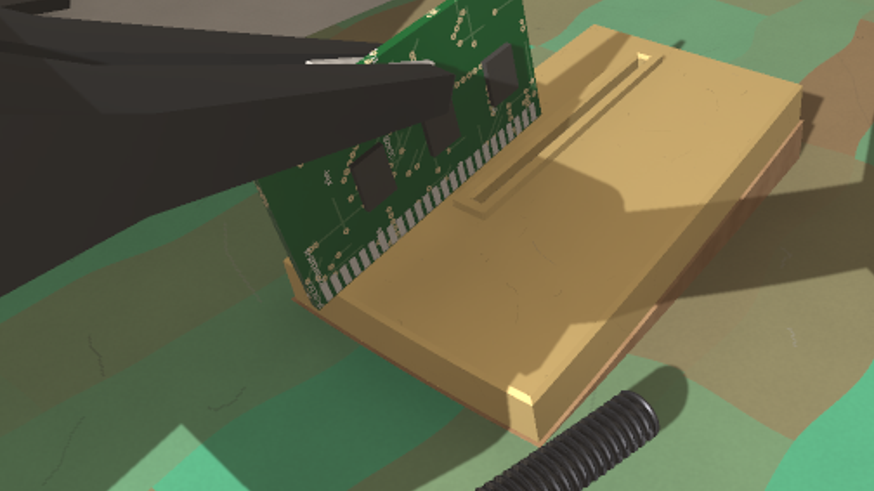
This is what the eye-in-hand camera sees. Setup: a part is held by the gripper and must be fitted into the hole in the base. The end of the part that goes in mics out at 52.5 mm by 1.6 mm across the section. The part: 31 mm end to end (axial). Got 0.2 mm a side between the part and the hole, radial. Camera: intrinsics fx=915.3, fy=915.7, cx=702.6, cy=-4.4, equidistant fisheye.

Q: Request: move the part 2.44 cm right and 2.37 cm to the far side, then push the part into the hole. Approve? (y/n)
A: No. Swing the part's back end 4.3° right and 4.7° to the far side, pivoting on its leading end. Roll it 3.7° counterclockwise, as seen from its back end. Then make that move, and slide it straight in.
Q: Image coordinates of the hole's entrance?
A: (568, 119)
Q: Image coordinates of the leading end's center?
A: (435, 204)
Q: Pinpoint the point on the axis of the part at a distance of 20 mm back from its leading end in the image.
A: (406, 107)
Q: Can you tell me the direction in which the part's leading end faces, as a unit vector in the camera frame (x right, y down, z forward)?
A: [0.03, 0.84, 0.54]
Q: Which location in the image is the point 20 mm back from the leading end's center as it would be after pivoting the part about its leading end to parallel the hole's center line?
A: (416, 99)
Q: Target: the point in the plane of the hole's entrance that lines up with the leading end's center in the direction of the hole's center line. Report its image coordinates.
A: (437, 218)
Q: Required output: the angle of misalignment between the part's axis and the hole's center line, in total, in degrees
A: 6.3
